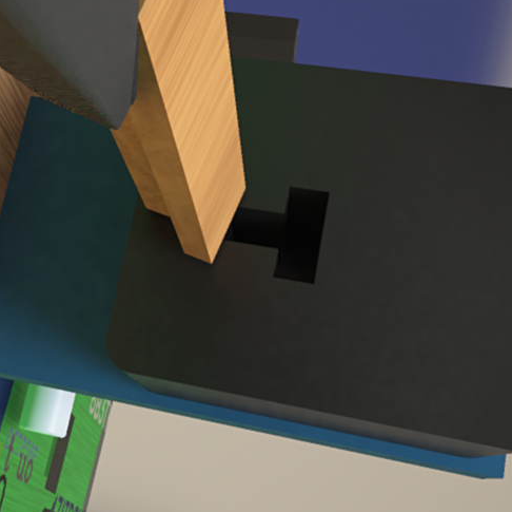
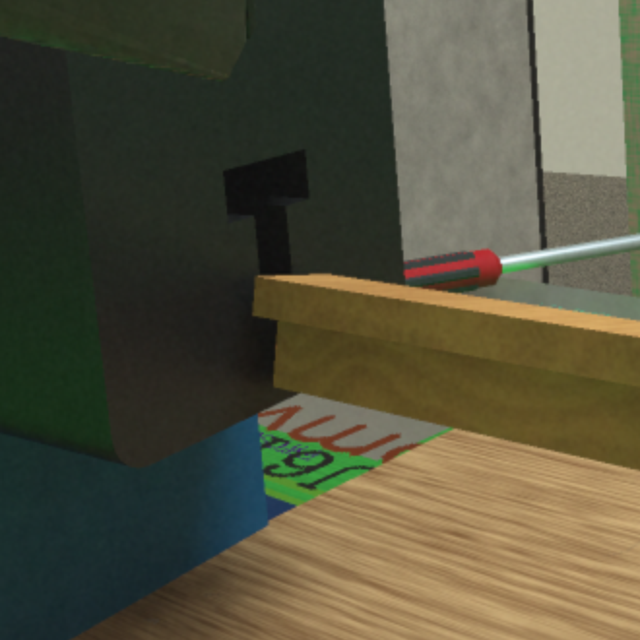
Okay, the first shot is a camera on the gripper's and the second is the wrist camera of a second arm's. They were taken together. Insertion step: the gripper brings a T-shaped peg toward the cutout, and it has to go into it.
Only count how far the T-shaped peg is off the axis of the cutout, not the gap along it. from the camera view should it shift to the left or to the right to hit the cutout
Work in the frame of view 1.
to the right
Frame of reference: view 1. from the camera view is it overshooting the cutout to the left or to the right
to the left
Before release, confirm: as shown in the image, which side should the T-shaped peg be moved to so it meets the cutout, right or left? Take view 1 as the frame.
Right
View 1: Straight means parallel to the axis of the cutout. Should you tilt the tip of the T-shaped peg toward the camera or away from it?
away
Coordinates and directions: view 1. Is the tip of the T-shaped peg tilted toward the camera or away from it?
toward
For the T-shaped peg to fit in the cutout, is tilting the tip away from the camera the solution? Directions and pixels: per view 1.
Yes
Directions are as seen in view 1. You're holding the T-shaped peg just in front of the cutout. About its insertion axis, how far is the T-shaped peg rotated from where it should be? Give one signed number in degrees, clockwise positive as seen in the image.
+13°
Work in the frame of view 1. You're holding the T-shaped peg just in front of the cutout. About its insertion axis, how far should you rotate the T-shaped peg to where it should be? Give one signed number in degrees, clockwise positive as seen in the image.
-13°
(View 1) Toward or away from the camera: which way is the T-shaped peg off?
Away from the camera
